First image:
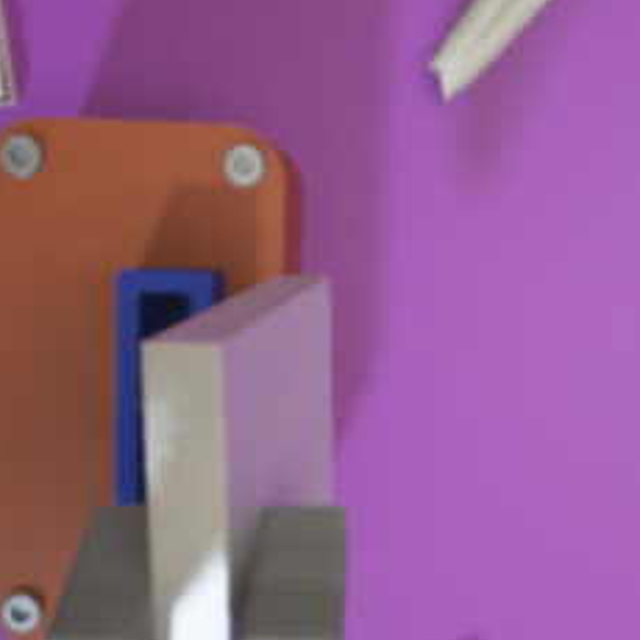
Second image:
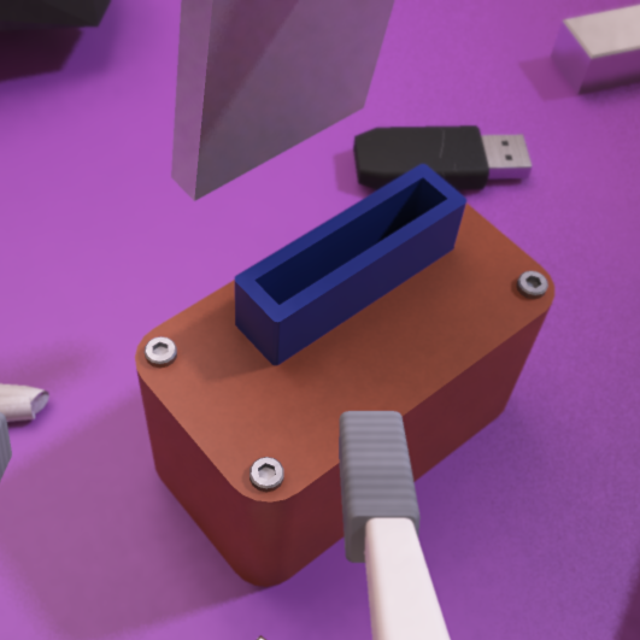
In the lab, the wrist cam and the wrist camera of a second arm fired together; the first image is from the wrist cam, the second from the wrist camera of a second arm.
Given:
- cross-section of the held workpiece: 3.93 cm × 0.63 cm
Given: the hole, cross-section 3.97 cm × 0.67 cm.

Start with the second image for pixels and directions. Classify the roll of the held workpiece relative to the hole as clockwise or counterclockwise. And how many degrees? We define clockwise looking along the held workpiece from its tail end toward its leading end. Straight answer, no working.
Counterclockwise, 2.3°
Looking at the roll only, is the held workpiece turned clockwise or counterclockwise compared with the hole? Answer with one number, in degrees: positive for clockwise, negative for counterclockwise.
-2.3
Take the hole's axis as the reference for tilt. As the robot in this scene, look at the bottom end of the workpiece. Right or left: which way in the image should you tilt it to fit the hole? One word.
right
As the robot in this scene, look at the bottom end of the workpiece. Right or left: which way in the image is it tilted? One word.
left
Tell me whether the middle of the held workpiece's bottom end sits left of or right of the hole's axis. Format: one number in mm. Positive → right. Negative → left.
-16
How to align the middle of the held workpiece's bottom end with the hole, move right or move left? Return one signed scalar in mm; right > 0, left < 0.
16
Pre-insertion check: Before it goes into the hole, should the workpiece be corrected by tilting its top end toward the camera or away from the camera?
Its top end should be tilted 1.7° away from the camera.
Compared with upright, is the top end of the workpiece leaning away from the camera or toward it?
toward
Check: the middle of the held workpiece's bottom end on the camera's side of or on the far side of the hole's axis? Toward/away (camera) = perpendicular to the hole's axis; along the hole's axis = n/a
Far side
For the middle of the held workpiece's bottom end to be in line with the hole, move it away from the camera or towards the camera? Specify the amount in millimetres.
Towards, 12 mm
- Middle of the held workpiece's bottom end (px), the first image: [307, 436]
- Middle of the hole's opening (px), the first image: [162, 444]
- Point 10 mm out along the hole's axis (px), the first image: [148, 458]
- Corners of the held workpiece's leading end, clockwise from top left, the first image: [278, 275], [330, 275], [334, 589], [284, 588]
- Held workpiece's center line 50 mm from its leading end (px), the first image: [209, 562]
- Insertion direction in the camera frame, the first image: [0.00, -0.14, 0.99]
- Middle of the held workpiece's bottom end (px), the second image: [271, 141]
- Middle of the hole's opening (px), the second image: [354, 237]
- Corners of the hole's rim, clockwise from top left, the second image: [254, 280], [423, 177], [448, 198], [279, 305]
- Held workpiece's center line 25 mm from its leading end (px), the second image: [292, 27]
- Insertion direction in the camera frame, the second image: [-0.04, 0.55, 0.83]
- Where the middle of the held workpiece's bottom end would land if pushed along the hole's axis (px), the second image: [270, 182]
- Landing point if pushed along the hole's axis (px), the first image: [312, 423]
